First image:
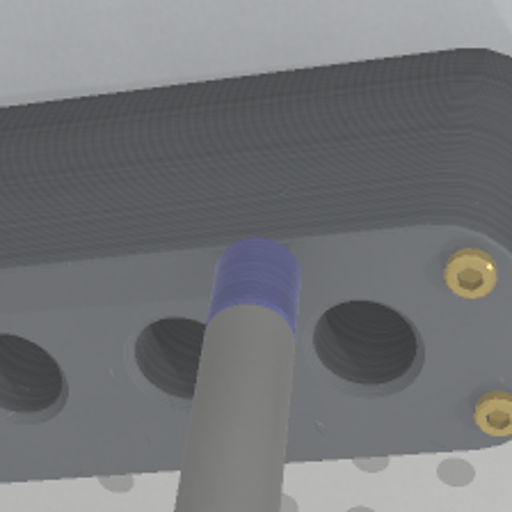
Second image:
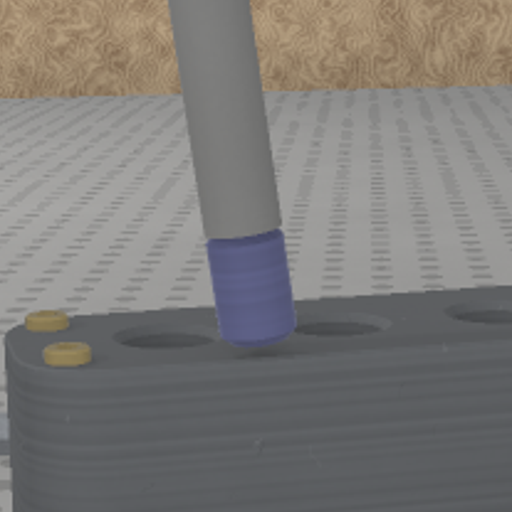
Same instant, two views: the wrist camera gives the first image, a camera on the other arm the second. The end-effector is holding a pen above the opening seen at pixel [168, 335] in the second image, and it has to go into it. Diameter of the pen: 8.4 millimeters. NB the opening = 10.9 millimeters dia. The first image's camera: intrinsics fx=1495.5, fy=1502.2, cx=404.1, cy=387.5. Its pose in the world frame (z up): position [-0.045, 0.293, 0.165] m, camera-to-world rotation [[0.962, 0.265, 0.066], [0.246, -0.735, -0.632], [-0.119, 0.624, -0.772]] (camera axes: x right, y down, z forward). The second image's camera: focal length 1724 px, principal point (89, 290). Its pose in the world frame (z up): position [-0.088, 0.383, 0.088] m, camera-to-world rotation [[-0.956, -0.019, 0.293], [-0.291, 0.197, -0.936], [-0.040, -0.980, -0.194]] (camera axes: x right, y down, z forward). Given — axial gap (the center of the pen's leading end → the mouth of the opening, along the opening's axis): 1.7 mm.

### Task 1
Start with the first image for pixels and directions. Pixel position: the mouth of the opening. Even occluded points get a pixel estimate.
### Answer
(363, 349)
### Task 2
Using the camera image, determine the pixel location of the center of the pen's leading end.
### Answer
(259, 268)
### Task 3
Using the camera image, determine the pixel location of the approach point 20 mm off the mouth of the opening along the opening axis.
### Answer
(333, 480)
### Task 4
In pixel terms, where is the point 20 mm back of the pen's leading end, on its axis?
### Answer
(242, 393)
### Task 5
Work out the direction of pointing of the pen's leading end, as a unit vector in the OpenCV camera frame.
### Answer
[-0.01, -0.61, 0.79]
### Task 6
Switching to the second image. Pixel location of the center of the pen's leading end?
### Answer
(259, 339)
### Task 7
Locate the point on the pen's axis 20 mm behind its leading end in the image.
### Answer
(232, 158)
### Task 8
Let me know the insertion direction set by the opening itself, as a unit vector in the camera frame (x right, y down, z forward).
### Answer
[0.04, 0.98, 0.19]
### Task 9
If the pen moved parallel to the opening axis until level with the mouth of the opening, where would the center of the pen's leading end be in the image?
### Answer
(260, 354)
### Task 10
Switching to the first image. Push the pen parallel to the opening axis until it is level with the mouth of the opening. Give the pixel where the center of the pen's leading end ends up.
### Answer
(262, 259)
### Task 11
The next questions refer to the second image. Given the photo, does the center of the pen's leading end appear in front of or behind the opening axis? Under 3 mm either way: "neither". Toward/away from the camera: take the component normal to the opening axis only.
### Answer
In front
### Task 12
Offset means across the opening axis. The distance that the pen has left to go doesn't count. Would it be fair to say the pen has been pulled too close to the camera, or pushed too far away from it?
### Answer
pulled
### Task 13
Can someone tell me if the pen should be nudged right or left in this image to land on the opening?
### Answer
It should be nudged left.
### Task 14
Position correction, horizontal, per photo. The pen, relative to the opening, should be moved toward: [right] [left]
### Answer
Left
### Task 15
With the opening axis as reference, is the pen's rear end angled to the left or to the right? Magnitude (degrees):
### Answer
7.2 degrees left
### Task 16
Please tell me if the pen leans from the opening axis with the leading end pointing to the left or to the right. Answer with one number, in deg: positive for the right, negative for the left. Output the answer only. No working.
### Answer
7.2
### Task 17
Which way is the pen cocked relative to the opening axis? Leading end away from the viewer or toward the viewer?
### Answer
Away
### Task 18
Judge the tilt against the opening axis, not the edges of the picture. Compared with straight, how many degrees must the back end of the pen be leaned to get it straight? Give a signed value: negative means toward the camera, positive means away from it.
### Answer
+1.6°
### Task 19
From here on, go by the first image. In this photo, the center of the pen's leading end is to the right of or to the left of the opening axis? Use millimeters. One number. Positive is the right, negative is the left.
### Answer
-12.3
